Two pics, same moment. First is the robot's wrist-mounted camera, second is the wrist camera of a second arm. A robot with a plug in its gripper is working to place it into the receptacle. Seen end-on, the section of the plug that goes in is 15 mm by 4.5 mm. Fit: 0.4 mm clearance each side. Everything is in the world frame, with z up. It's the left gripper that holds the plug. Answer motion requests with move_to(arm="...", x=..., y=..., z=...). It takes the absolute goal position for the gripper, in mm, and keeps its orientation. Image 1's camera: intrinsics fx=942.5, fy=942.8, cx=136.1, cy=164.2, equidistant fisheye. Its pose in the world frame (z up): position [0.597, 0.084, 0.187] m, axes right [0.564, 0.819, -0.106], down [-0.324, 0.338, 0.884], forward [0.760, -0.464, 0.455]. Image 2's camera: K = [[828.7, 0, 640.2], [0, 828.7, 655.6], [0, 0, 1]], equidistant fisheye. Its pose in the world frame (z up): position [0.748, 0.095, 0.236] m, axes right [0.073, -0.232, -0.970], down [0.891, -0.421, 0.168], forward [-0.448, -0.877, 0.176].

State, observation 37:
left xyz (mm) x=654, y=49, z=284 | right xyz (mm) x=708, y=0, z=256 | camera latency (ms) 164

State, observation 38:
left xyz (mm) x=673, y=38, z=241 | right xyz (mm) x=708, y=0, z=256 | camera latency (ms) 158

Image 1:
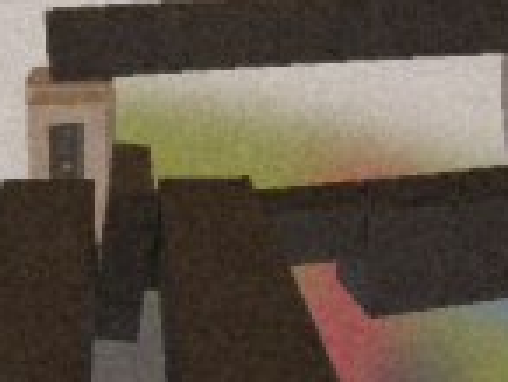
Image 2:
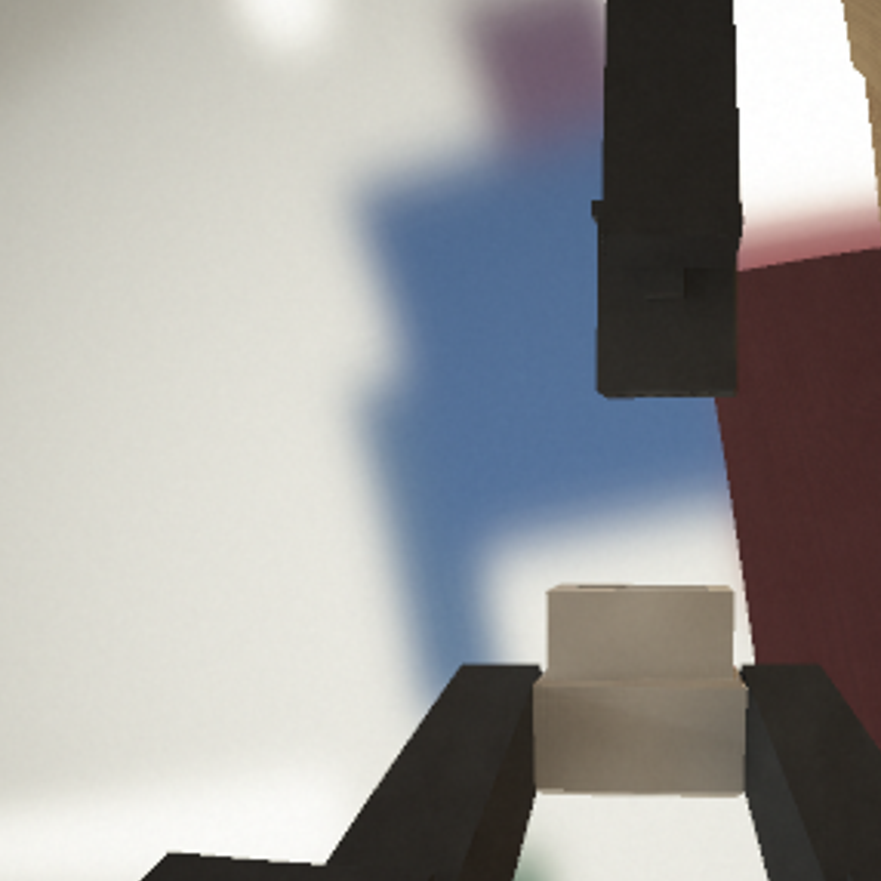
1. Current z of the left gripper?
241
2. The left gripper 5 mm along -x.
move_to(arm="left", x=668, y=38, z=241)
